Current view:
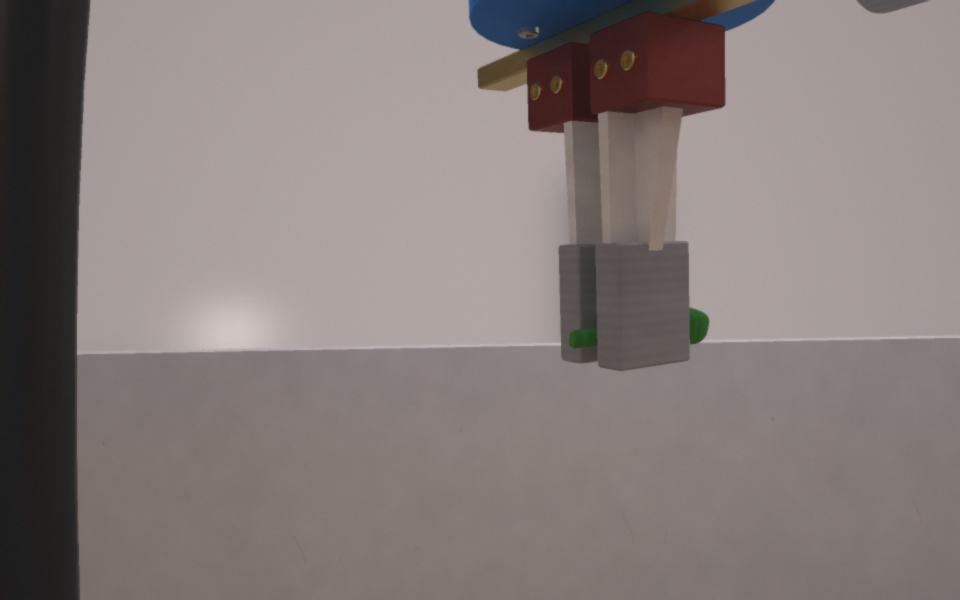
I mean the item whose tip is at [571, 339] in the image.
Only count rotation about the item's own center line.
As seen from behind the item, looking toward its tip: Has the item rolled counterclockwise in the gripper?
Yes
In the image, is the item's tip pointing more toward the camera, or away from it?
Toward
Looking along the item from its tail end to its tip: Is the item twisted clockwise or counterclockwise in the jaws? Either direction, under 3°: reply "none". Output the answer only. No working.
Counterclockwise
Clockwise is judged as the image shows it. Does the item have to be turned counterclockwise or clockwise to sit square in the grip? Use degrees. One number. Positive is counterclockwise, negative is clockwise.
13
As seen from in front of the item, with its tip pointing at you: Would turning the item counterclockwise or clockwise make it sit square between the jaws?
Counterclockwise
